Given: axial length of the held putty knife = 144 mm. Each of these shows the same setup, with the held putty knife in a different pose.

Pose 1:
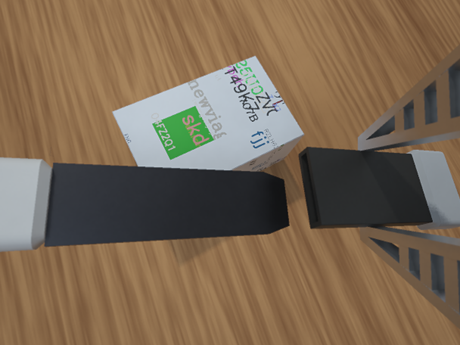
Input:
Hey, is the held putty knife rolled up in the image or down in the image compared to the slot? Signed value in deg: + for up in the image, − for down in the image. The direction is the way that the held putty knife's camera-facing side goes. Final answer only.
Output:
-5

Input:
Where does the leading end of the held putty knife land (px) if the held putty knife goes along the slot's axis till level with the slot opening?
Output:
[290, 202]

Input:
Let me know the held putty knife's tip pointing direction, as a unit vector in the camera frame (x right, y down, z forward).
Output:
[0.91, 0.04, 0.41]

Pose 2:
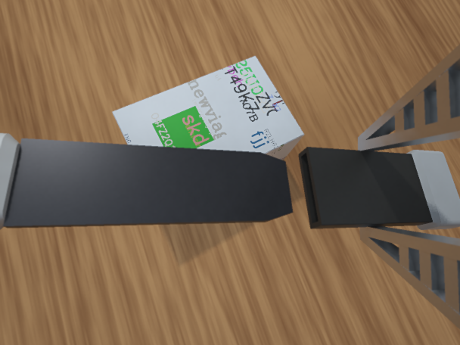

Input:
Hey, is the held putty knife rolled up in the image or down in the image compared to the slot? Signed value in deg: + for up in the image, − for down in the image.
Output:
0

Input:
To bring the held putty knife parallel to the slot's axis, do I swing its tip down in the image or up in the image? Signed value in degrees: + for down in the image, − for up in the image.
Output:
0

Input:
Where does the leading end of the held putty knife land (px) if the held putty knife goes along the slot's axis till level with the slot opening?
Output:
[309, 187]

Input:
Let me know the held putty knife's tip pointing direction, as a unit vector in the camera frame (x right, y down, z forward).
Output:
[0.95, 0.04, 0.31]

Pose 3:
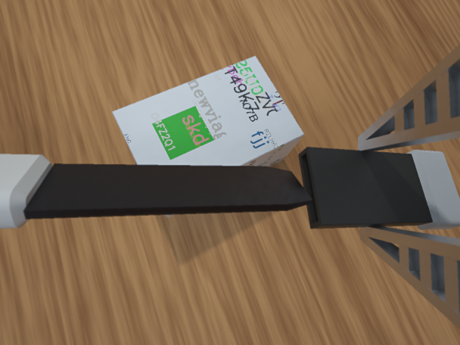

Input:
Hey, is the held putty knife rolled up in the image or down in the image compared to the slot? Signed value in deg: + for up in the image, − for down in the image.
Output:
39

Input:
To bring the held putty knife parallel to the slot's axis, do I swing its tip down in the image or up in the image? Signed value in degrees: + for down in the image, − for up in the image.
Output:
1

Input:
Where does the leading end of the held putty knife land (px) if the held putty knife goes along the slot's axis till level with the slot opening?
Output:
[309, 186]

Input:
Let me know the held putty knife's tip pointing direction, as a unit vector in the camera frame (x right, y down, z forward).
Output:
[0.96, 0.01, 0.26]
